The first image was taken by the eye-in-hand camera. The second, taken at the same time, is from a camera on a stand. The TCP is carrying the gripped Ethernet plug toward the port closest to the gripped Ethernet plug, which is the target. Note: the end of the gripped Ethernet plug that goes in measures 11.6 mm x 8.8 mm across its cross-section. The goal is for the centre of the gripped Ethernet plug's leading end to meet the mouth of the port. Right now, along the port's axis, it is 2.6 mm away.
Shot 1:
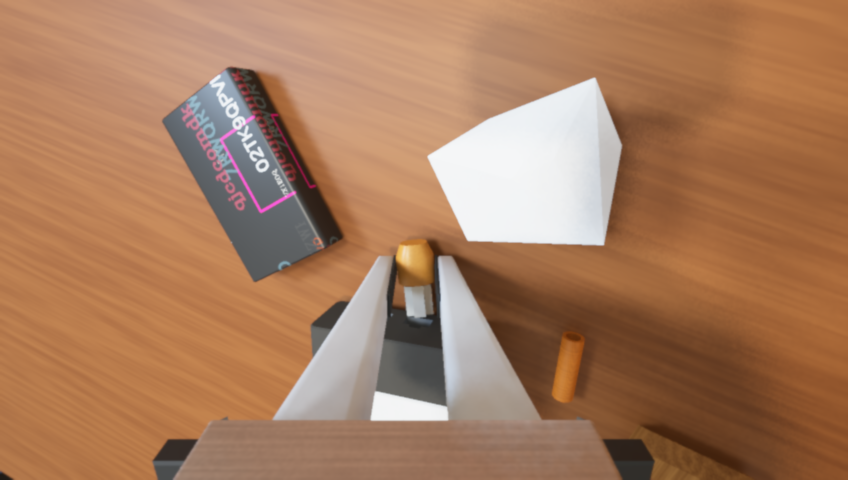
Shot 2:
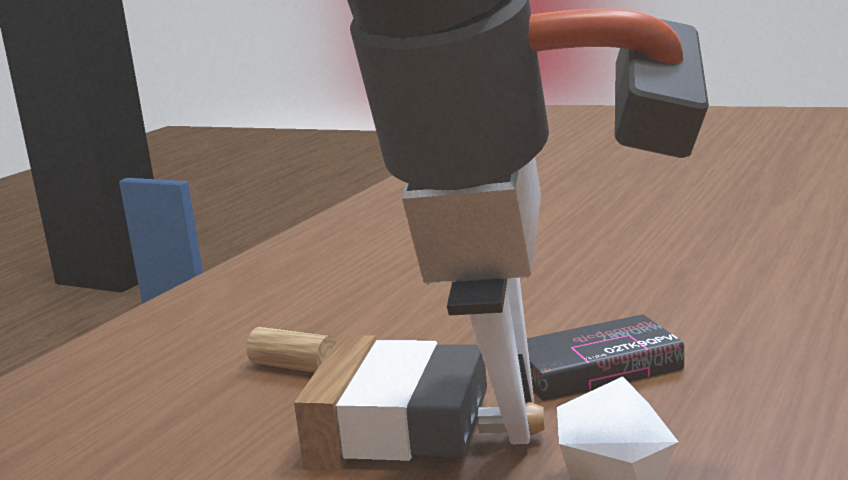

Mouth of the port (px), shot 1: (417, 321)
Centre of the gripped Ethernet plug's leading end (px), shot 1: (420, 312)
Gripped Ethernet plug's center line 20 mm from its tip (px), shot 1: (416, 270)
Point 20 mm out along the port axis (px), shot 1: (418, 280)
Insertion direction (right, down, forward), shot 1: [-0.02, 0.96, 0.29]
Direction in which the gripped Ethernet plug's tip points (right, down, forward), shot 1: [0.09, 0.96, 0.26]
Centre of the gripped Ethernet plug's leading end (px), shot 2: (478, 420)
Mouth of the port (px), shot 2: (473, 412)
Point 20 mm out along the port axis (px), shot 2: (512, 413)
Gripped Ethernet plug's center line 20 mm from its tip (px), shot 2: (518, 419)
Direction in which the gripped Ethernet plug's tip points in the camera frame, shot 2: [-0.99, 0.05, 0.12]
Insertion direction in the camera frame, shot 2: [-0.97, 0.02, 0.23]
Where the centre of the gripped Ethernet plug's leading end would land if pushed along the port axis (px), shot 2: (473, 420)
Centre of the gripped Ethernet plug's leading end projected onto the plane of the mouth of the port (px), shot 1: (420, 317)
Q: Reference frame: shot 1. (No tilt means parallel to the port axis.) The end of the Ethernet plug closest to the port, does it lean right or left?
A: It leans right.
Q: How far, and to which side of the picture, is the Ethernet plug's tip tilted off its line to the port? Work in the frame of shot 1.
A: 6° to the right
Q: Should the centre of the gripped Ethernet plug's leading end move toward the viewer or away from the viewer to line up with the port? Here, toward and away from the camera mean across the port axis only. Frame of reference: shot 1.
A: Toward
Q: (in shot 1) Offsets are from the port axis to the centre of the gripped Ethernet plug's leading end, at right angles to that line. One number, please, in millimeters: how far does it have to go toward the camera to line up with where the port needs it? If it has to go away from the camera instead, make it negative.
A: +4.1 mm
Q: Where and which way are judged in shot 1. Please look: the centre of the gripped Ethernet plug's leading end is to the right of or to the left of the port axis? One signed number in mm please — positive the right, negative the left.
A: 1.1
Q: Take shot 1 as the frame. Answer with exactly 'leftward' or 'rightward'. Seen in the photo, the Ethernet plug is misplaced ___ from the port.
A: rightward
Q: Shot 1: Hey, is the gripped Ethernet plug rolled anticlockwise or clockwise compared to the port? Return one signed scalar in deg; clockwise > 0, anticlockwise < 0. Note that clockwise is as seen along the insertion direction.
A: -17
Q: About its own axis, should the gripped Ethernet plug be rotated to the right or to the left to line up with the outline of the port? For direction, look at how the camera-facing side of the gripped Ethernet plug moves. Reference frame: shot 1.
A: Left
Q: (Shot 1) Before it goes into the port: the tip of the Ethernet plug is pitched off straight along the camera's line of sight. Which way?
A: Toward the lens
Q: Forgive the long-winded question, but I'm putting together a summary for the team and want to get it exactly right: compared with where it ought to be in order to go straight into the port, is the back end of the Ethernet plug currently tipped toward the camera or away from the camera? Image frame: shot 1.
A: Away
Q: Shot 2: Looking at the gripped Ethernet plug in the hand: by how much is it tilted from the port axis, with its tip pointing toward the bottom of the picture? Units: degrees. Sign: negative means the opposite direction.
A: 3
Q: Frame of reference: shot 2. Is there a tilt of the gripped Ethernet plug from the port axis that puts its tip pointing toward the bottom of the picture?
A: Yes
